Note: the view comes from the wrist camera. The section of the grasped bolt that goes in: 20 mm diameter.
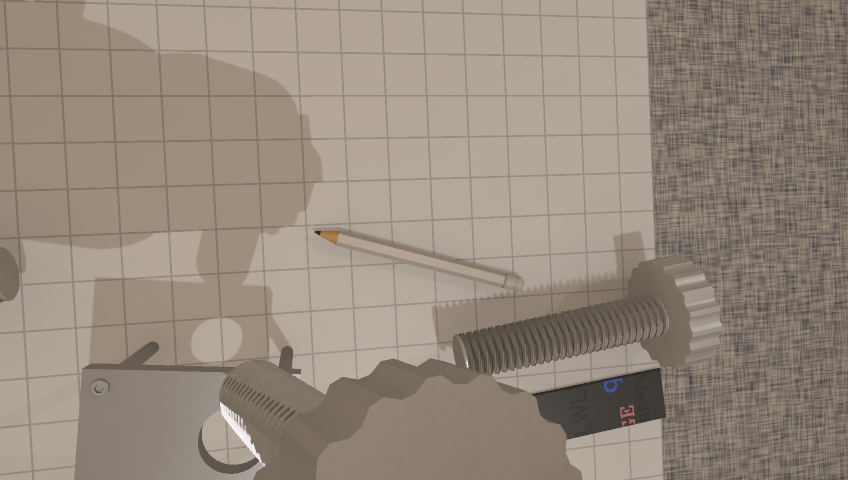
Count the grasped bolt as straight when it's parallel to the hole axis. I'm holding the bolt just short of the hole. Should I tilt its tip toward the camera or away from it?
Toward the camera.
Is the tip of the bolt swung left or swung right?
It's swung left.
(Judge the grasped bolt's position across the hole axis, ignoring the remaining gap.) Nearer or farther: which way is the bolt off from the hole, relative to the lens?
Nearer
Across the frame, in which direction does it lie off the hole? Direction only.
right
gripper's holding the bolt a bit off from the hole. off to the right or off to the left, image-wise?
to the right
